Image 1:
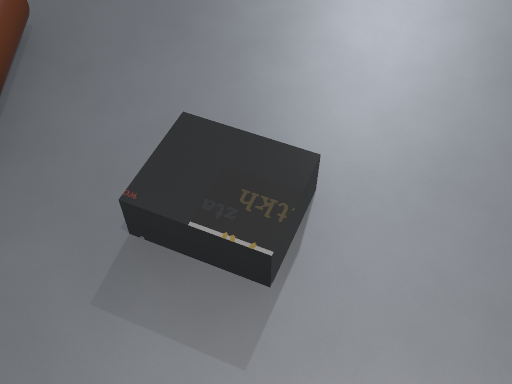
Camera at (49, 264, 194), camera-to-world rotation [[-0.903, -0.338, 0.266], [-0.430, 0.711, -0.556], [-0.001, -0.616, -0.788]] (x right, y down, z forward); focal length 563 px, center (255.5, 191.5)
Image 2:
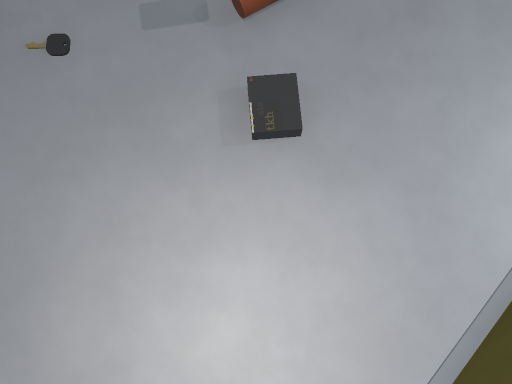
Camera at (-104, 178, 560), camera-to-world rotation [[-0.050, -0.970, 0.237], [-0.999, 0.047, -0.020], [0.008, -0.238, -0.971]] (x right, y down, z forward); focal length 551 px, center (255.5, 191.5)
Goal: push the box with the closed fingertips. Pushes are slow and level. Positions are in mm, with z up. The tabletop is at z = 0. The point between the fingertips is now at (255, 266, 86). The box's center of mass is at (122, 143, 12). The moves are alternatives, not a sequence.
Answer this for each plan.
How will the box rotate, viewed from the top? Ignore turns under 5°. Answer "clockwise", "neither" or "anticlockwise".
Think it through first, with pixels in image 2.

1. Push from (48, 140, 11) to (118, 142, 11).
Center of mass: (274, 106)
Path: (280, 173) to (275, 109)
Looking along the push, its line passes 1 mm right of the center of mass.
That leaves almost no lever to turn it.
Answer: neither

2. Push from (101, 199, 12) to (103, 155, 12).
Center of mass: (274, 106)
Path: (221, 127) to (263, 123)
Looking along the push, its line passes 18 mm right of the center of mass.
Pushing on the right turns it counterclockwise.
Answer: anticlockwise

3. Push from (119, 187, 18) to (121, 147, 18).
Center of mass: (274, 106)
Path: (232, 108) to (270, 105)
Looking along the push, its line passes 1 mm right of the center of mass.
That leaves almost no lever to turn it.
Answer: neither

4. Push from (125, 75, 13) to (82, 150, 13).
Center of mass: (274, 106)
Path: (337, 100) to (269, 141)
Looking along the push, its line passes 31 mm left of the center of mass.
Pushing on the left turns it clockwise.
Answer: clockwise

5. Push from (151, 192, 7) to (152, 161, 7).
Center of mass: (274, 106)
Path: (227, 85) to (255, 83)
Looking along the push, its line passes 31 mm left of the center of mass.
Pushing on the left turns it clockwise.
Answer: clockwise

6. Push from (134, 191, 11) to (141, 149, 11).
Center of mass: (274, 106)
Path: (228, 98) to (266, 90)
Looking along the push, its line passes 20 mm left of the center of mass.
Pushing on the left turns it clockwise.
Answer: clockwise

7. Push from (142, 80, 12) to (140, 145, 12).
Center of mass: (274, 106)
Path: (331, 86) to (271, 90)
Looking along the push, its line passes 18 mm right of the center of mass.
Pushing on the right turns it counterclockwise.
Answer: anticlockwise

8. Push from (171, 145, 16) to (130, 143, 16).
Center of mass: (274, 106)
Path: (269, 62) to (273, 98)
The line of the push goes through the center of mass.
That leaves almost no lever to turn it.
Answer: neither
